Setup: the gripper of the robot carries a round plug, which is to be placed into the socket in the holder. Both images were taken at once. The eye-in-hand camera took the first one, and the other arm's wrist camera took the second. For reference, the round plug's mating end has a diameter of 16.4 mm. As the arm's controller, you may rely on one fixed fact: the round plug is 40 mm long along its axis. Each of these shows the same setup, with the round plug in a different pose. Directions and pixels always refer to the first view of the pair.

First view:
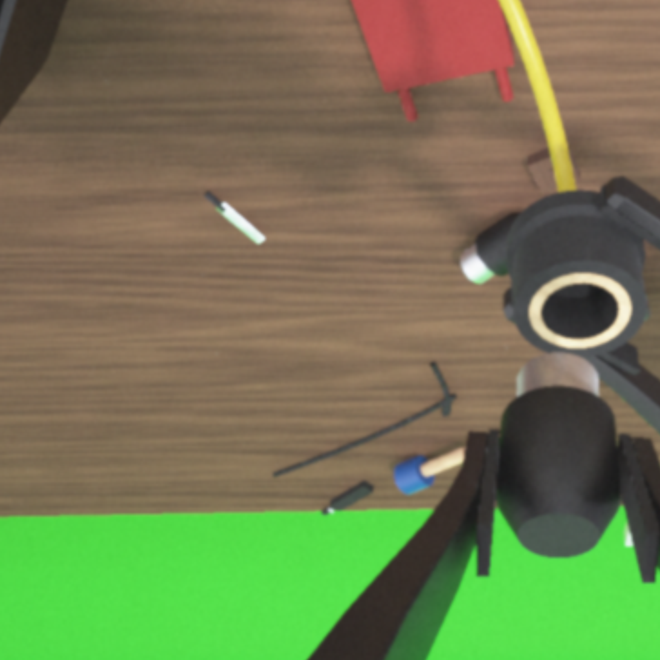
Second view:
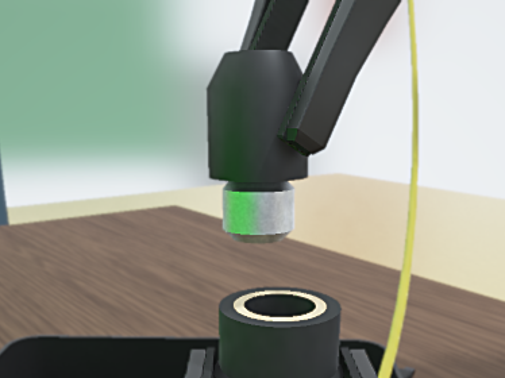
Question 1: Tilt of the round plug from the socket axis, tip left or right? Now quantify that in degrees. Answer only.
right, 1.9°
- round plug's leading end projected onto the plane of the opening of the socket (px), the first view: (554, 320)
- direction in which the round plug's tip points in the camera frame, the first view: [0.03, -0.74, 0.68]

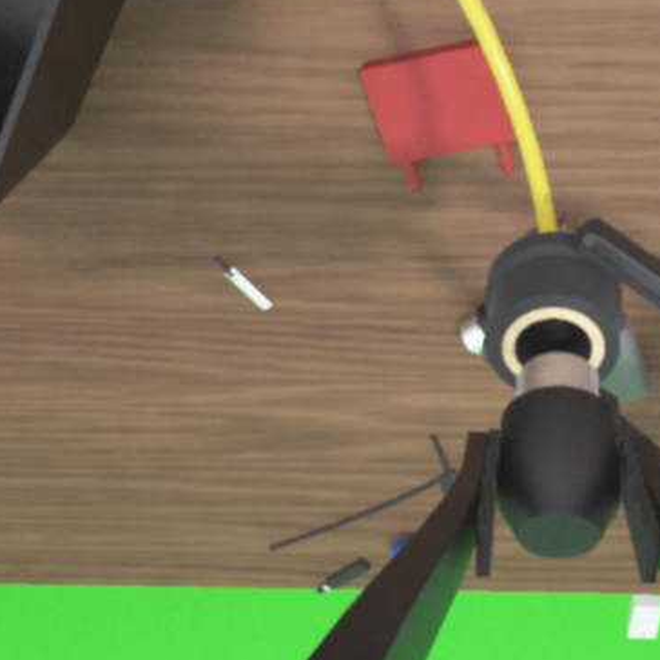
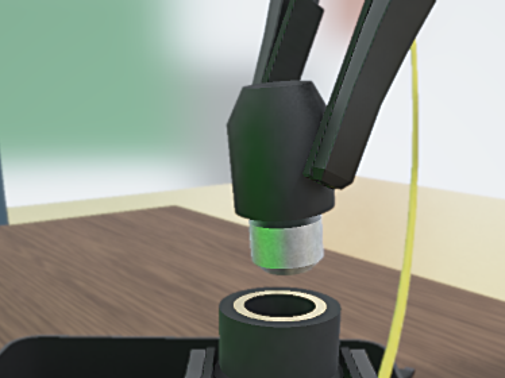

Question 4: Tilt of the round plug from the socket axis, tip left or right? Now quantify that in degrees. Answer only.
right, 0.1°
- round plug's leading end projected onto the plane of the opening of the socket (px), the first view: (557, 343)
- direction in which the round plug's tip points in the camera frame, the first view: [0.03, -0.74, 0.68]

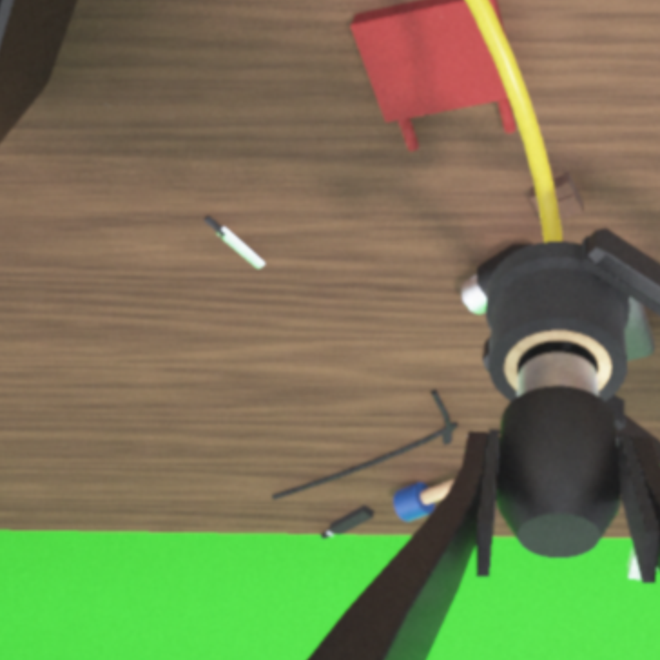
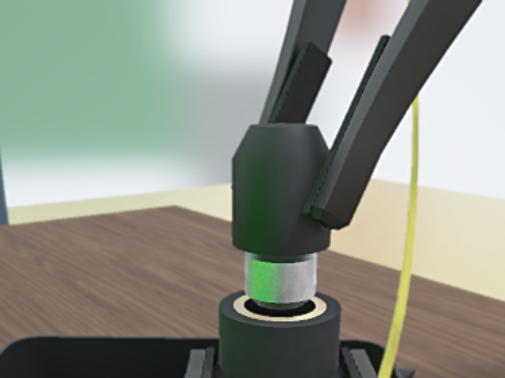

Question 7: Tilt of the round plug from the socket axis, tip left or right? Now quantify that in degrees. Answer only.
0.0°
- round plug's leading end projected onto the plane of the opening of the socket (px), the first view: (557, 368)
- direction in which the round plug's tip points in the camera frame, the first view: [0.03, -0.74, 0.68]
